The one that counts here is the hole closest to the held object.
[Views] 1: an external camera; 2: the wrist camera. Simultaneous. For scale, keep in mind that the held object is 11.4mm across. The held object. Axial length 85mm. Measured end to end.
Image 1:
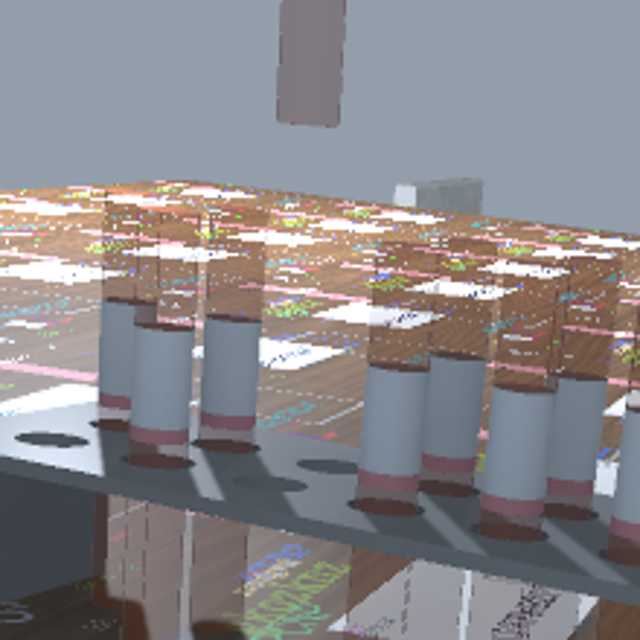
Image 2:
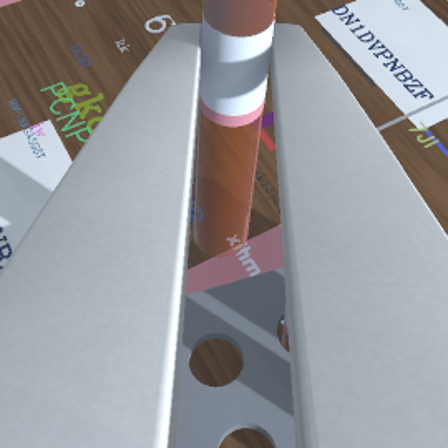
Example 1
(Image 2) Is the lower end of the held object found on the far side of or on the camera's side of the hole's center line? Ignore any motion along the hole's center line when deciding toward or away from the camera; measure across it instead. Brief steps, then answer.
Image 2: lower end at (220, 236), hole at (216, 359)
Image 1: lower end at (307, 125), hole at (269, 483)
Let g be the gap along the axis, d the offset away from image 2's camera, and s the offset to the right in image 2
s ≈ 0.5 mm
In image 2 it looks 24.0 mm out along the axis: 0.43 g + 0.9 d = 24.0
In image 1 it looks 63.9 mm out along the axis: 0.98 g - 0.14 d + 0.15 s = 63.9
Solving: g = 64.5 mm, d = -4.2 mm
So: camera's side
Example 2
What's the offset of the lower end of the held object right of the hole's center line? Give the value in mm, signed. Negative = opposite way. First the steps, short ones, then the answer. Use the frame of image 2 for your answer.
Lower end at (220, 236), hole at (216, 359)
Gap along the axis ≈ 64.6 mm
Pushed straight in, it lands at (218, 373)
Its miss has a component of 2.0 px right
Scale that way ≈ 3.8 px/mm
Offset = 2.0 / 3.8 = 0.5 mm
So: 0.5
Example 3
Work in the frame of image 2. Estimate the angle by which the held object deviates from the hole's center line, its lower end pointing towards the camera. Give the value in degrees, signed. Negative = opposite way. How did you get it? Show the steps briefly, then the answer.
Lower end at (220, 236)
50 mm back along its center line: (233, 72)
If it were straight, that would be at (222, 71)
The difference has a component of 1.3 px towards the camera
At about 4.3 px/mm, that's 1.3 / 4.3 = 0.3 mm
Its rear end leans asin(0.3 / 50) = 0° that way
So: 0
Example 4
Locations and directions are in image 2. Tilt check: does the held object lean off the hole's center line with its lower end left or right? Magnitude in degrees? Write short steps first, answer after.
Lower end at (220, 236)
50 mm back along its center line: (233, 72)
If it were straight, that would be at (222, 71)
The difference has a component of 11.0 px right
At about 5.92 px/mm, that's 11.0 / 5.92 = 1.9 mm
Its rear end leans asin(1.9 / 50) = 2° that way, so its lower end points left
So: left, 2°
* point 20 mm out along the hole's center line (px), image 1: (276, 377)
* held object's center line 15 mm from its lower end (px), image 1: (312, 36)
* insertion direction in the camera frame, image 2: [-0.02, 0.73, 0.68]
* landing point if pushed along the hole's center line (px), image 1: (282, 481)
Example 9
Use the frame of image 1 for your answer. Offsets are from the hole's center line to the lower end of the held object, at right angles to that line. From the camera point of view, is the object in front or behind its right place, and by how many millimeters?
Behind, 3.0 mm
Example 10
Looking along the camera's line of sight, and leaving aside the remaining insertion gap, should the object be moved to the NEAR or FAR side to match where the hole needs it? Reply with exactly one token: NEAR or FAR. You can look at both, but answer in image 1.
NEAR
